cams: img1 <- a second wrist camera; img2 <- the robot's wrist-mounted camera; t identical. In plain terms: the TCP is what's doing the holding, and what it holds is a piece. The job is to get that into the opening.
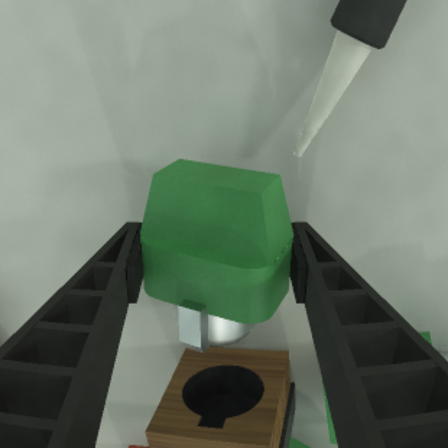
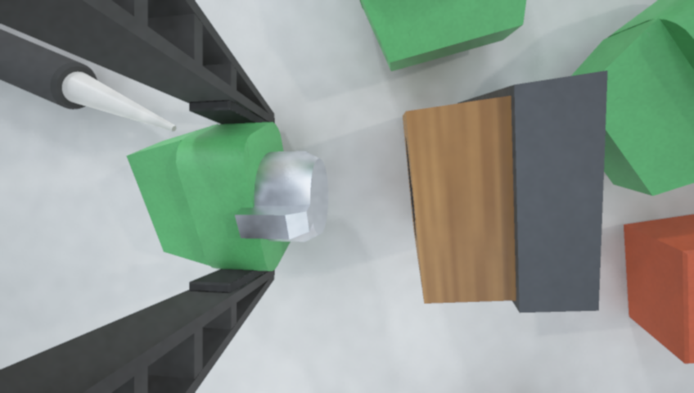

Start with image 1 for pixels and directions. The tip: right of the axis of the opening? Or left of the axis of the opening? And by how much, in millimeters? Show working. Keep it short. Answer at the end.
Tip at x=216, y=324, opening at x=222, y=390
Gap along the axis ≈ 24.9 mm
Pushed straight in, it lands at x=224, y=383
Its miss has a component of 2.2 px right
Scale that way ≈ 3.09 px/mm
Offset = 2.2 / 3.09 = 0.7 mm
=> right, 0.7 mm
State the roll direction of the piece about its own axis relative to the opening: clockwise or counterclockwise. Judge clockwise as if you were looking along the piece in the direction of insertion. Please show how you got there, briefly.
Across its tip, its midline runs from x=186, y=315 to x=248, y=333
Matched to the opening, that would run from x=183, y=319 to x=250, y=328
So it's rolled about 12° clockwise
=> clockwise
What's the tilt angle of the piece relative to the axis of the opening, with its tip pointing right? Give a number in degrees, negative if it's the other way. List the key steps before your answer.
Tip at x=216, y=324
30 mm back along its center line: x=216, y=239
If it were straight, that would be at x=206, y=238
The difference has a component of 10.3 px right
At about 3.58 px/mm, that's 10.3 / 3.58 = 2.9 mm
Its tail end leans asin(2.9 / 30) = 6° that way, so its tip points left
=> -6
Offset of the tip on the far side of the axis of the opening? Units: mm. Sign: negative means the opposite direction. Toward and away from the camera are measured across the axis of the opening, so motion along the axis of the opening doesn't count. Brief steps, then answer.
Image 1: tip at x=216, y=324, opening at x=222, y=390
Image 2: tip at x=320, y=196, opening at x=410, y=188
Let g be the gap along the axis, d the offset away from image 1's camera, and s the offset to the right in image 1
s ≈ 0.7 mm
In image 1 it looks 20.6 mm out along the axis: 0.74 g + 0.67 d = 20.6
In image 2 it looks 24.9 mm out along the axis: 1.0 g + 0.02 d = 24.9
Solving: g = 24.8 mm, d = 3.3 mm
=> 3.3
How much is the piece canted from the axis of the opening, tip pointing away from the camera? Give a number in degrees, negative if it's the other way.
2
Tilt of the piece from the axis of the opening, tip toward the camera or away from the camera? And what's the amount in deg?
away, 2 degrees
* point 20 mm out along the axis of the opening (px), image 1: x=216, y=343
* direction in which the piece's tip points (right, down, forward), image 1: [0.00, 0.98, 0.22]
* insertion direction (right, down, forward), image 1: [0.10, 0.98, 0.19]
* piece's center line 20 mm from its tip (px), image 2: x=253, y=196
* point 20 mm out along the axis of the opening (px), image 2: x=334, y=196
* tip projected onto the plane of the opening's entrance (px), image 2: x=410, y=187
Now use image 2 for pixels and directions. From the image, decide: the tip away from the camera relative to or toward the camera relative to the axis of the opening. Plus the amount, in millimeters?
away, 3.3 mm
